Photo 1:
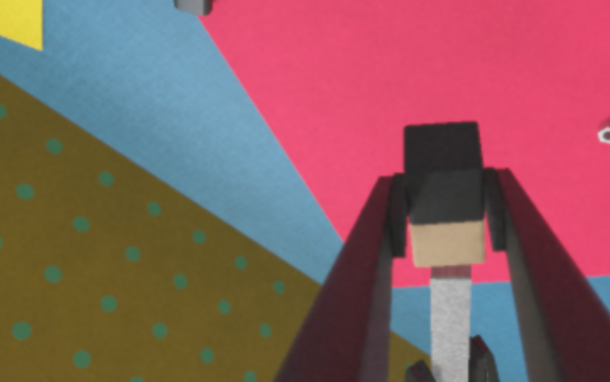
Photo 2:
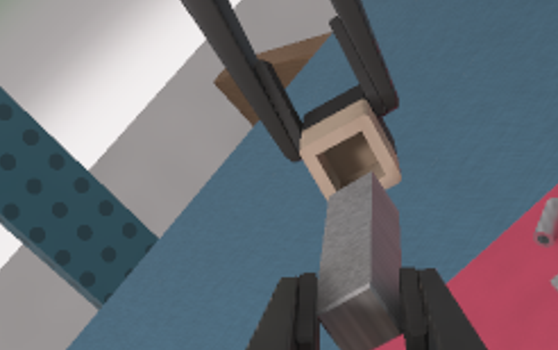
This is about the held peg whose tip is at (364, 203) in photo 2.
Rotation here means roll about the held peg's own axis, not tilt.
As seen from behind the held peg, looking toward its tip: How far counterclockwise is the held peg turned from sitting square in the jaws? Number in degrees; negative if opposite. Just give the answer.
29
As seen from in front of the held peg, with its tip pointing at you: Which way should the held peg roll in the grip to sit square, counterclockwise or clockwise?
Counterclockwise
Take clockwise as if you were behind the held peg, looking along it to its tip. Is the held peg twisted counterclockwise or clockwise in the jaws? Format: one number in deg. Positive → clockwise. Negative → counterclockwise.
-29
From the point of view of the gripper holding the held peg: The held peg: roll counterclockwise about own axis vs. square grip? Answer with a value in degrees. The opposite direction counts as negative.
29
